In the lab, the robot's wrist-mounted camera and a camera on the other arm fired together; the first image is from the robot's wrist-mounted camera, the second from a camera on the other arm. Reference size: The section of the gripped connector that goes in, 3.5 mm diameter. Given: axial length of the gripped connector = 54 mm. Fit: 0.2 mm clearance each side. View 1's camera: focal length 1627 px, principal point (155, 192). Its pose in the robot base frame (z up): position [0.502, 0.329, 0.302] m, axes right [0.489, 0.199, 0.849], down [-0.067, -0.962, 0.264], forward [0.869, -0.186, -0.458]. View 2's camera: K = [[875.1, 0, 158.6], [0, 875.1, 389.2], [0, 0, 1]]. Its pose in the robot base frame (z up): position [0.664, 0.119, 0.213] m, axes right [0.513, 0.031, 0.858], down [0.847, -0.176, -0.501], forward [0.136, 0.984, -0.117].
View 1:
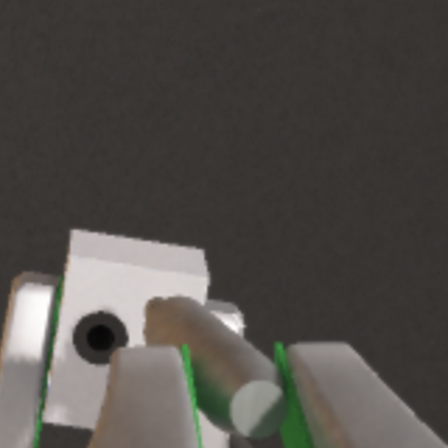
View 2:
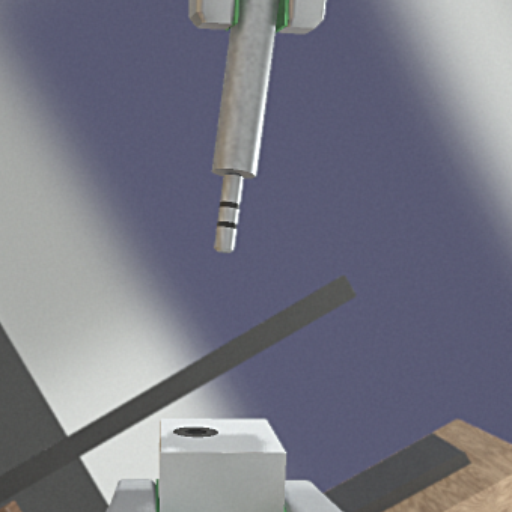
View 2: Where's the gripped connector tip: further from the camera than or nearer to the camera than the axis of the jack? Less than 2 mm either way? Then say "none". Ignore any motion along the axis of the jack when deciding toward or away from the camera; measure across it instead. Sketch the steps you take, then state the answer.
View 2: leading end at (223, 251), jack at (195, 432)
View 1: leading end at (157, 310), jack at (100, 338)
Let g be the gap along the axis, d the offset away from view 2's camera, and s the offset to the right in view 2
s ≈ 4.1 mm
In view 2 it looks 32.4 mm out along the axis: 0.97 g + 0.22 d = 32.4
In view 1 it looks -3.4 mm out along the axis: 0.28 g - 0.94 d + 0.19 s = -3.4
Solving: g = 30.3 mm, d = 13.5 mm
Answer: further
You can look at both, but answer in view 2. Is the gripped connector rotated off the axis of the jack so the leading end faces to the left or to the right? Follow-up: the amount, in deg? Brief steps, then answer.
Leading end at (223, 251)
30 mm back along its center line: (245, 83)
If it were straight, that would be at (227, 76)
The difference has a component of 19.0 px to the right
At about 5.71 px/mm, that's 19.0 / 5.71 = 3.3 mm
Its back end leans asin(3.3 / 30) = 6° that way, so its leading end points to the left
Answer: left, 6°
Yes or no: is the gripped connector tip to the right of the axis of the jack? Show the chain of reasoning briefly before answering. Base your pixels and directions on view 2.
Leading end at (223, 251), jack at (195, 432)
Gap along the axis ≈ 30.1 mm
Pushed straight in, it lands at (219, 416)
Its miss has a component of 23.2 px to the right
Scale that way ≈ 5.62 px/mm
Offset = 23.2 / 5.62 = 4.1 mm
Answer: yes
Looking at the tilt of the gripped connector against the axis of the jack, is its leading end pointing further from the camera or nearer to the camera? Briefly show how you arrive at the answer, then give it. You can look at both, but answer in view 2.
If it were straight, the gripped connector would be seen about 89° from end-on
It's seen about 97° from end-on
Its back end leans 97 - 89 = 8° further from the camera, so its leading end points nearer to the camera
Answer: nearer
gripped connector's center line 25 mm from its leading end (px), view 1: (196, 349)
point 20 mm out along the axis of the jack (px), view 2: (198, 314)
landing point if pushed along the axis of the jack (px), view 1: (151, 252)
